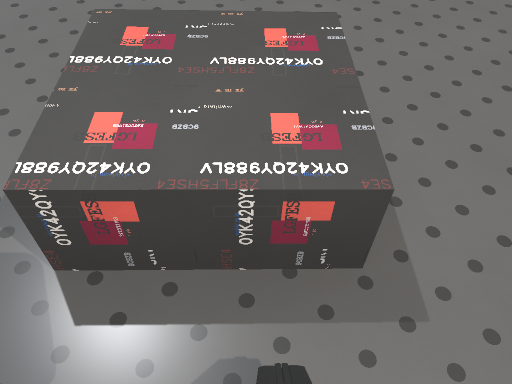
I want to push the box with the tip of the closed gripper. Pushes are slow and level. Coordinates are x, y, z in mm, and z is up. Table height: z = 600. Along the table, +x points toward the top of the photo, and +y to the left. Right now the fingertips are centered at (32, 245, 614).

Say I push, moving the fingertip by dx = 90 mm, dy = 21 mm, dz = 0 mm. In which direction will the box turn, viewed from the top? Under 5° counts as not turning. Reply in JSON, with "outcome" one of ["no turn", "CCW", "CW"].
{"outcome": "no turn"}

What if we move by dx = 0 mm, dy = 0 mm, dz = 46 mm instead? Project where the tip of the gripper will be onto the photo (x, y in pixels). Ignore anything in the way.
(298, 290)

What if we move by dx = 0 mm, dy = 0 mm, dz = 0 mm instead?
(280, 378)
